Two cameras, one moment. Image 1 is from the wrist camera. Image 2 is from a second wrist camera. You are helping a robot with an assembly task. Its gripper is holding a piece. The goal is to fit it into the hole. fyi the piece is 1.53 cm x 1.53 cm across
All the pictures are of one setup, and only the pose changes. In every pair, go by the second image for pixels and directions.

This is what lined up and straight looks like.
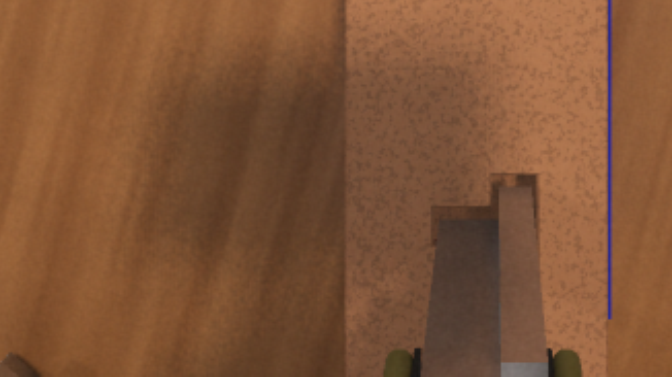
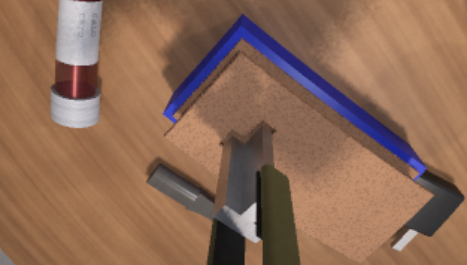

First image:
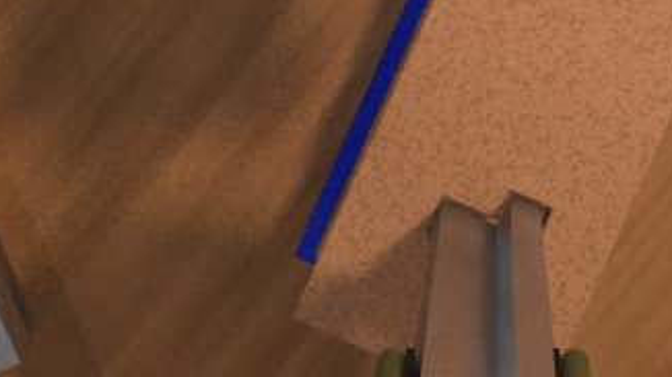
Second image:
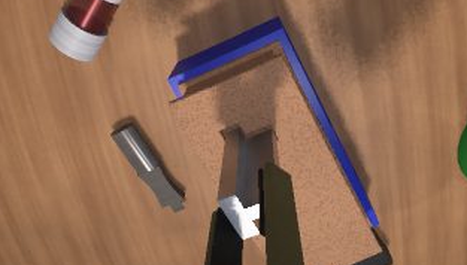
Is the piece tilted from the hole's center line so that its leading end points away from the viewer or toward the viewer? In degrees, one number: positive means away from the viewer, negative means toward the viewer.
0
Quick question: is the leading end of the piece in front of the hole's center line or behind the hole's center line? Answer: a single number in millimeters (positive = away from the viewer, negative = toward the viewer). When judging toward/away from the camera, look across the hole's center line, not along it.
0.0
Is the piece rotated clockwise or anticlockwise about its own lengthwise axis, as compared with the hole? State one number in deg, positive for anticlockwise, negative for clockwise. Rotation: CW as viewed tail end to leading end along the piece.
0
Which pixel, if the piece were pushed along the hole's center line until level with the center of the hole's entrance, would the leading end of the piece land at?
(254, 141)
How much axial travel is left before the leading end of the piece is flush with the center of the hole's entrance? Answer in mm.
0.2 mm
